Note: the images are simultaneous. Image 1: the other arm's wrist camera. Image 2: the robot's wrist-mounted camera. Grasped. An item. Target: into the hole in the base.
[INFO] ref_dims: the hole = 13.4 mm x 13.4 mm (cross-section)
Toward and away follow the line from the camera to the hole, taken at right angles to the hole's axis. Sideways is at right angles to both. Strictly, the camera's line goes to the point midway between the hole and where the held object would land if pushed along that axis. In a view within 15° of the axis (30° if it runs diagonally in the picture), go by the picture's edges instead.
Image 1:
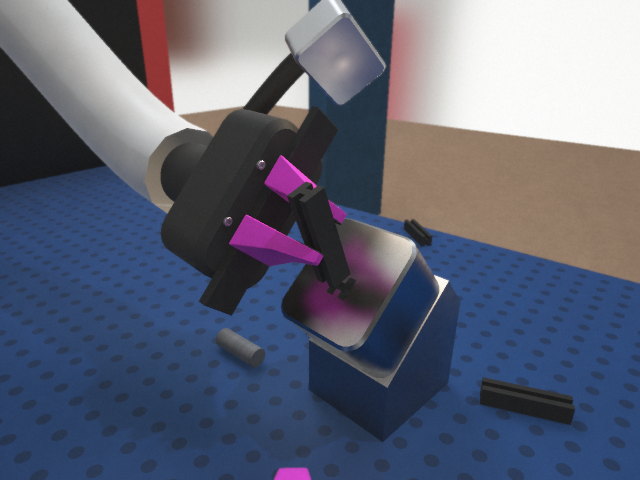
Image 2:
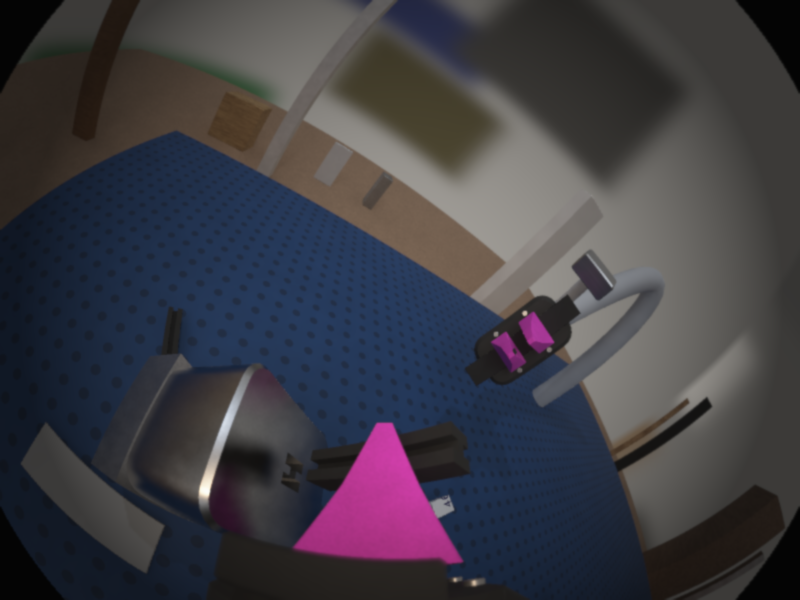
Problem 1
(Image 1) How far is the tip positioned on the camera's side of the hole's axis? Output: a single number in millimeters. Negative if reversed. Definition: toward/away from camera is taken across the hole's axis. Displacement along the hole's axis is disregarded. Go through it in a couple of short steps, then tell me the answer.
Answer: Image 1: tip at x=334, y=277, hole at x=341, y=286
Image 2: tip at x=320, y=471, hole at x=292, y=473
Let g be the gap along the axis, d the offset away from image 1's camera, and s the offset to the right in image 1
s ≈ 0.6 mm
In image 1 it looks 6.0 mm out along the axis: 0.61 g + 0.8 d = 6.0
In image 2 it looks 10.7 mm out along the axis: 0.85 g - 0.3 d - 0.43 s = 10.7
Solving: g = 12.2 mm, d = -1.8 mm
Answer: 1.8

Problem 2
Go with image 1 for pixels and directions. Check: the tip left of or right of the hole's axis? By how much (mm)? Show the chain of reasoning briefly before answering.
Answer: Tip at x=334, y=277, hole at x=341, y=286
Gap along the axis ≈ 12.3 mm
Pushed straight in, it lands at x=343, y=287
Its miss has a component of 1.0 px right
Scale that way ≈ 1.8 px/mm
Offset = 1.0 / 1.8 = 0.6 mm
Answer: right, 0.6 mm

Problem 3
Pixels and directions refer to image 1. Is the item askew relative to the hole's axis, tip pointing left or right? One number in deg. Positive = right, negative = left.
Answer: -19

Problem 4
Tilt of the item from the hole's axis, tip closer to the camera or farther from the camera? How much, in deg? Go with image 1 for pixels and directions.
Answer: closer, 7°
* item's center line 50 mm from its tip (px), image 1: x=308, y=201
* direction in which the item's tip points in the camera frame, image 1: [0.26, 0.76, 0.60]
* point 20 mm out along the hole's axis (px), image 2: x=338, y=476
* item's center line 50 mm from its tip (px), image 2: x=443, y=452
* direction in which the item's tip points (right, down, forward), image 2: [-0.85, 0.40, 0.33]
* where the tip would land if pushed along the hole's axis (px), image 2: x=293, y=469
